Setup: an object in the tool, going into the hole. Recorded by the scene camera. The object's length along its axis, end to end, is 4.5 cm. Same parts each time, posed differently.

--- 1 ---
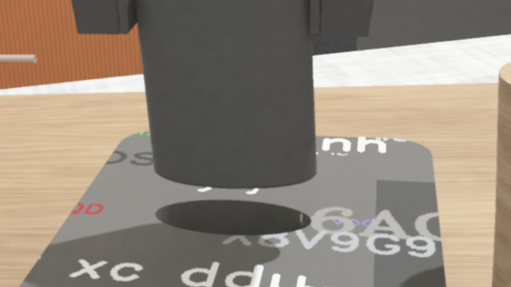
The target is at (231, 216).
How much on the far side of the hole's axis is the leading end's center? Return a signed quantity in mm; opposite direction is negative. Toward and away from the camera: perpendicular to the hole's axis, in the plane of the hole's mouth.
-8.5

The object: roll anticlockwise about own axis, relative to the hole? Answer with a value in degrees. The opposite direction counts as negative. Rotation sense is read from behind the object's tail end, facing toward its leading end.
-7.7

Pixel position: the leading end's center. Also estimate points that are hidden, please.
(233, 173)

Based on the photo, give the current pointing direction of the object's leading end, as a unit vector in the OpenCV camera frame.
[0.11, 0.91, 0.40]

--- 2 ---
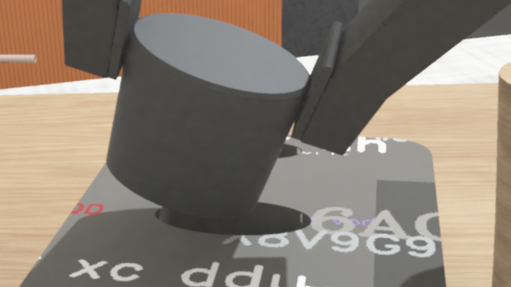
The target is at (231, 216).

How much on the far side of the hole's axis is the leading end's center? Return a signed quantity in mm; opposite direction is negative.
1.9

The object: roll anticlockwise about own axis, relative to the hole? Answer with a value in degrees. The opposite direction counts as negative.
-1.5

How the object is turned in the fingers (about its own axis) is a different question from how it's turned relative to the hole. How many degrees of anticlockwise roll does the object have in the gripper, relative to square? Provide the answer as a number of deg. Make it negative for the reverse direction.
0.0

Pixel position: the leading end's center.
(180, 181)

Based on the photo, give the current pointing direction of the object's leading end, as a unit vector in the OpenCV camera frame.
[-0.14, 0.54, 0.83]

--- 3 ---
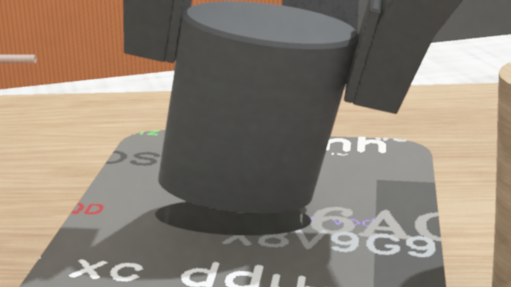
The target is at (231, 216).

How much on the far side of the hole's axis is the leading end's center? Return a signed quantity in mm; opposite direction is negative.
3.5

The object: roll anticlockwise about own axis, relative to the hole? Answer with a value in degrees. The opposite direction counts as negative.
11.8

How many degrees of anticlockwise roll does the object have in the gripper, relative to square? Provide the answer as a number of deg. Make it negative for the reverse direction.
11.8

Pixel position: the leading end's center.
(234, 190)

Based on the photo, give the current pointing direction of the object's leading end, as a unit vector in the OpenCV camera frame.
[-0.11, 0.77, 0.63]

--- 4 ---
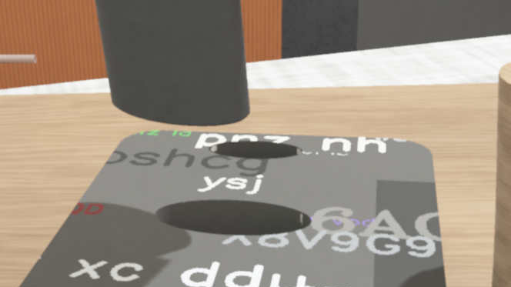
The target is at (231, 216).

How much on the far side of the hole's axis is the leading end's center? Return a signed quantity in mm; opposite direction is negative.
4.2

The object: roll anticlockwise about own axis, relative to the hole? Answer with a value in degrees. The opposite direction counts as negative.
-23.8

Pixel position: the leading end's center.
(178, 108)

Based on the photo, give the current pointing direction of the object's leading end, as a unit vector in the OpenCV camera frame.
[0.14, 0.87, 0.48]

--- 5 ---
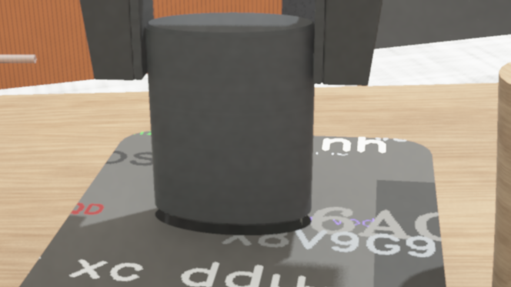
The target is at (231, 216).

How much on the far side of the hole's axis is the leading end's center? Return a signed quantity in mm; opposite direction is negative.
0.0

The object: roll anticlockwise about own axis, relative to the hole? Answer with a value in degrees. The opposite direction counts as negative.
0.0

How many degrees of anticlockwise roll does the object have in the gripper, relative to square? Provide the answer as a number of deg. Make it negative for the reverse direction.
0.0

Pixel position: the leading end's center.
(231, 208)

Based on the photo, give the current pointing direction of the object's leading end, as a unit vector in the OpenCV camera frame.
[0.06, 0.90, 0.43]

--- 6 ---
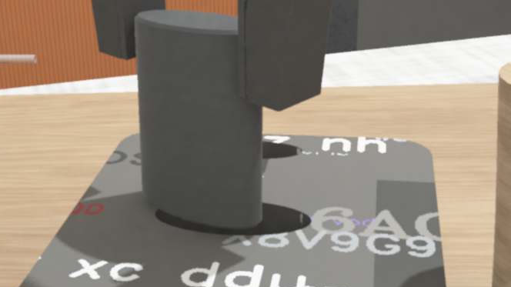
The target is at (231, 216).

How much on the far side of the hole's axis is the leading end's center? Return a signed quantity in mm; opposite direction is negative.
2.7

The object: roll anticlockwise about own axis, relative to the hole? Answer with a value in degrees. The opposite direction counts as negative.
-36.1

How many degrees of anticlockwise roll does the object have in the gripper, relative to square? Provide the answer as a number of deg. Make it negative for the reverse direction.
-0.2

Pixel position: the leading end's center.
(199, 206)

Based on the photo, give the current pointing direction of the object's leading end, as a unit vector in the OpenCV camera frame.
[0.04, 0.93, 0.36]

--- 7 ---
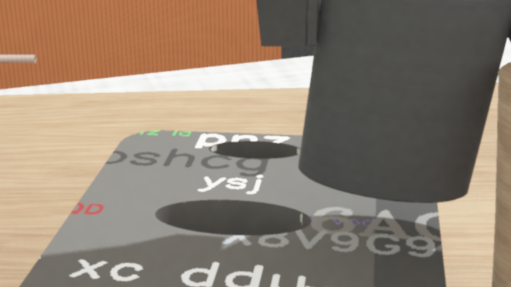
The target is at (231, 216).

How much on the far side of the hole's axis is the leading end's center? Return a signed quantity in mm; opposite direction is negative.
-2.5

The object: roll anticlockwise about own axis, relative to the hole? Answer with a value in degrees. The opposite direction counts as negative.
-0.3

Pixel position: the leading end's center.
(381, 180)

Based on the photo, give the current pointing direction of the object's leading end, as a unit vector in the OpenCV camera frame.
[-0.03, 0.85, 0.52]

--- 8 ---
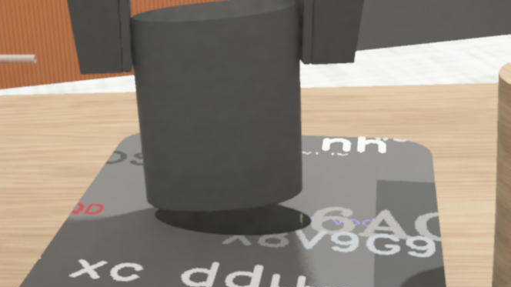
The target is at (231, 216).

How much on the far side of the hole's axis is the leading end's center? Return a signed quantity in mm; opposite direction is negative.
2.4

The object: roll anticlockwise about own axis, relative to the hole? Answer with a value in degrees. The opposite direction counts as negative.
13.3

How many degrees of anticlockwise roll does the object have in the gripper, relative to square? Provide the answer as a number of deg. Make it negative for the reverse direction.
0.0

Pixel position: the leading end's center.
(224, 196)

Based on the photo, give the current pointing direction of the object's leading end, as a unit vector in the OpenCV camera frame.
[0.09, 0.90, 0.42]
